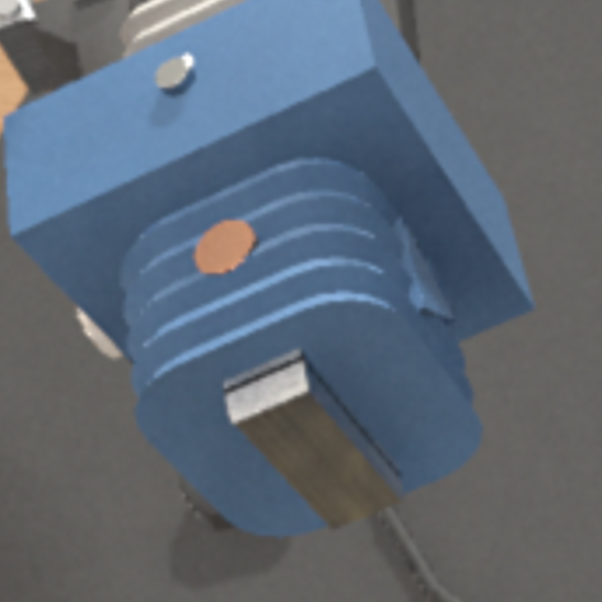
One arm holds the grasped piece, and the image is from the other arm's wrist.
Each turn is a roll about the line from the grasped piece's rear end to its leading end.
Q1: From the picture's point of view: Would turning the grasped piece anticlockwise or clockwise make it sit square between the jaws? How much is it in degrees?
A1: clockwise, 7.3°
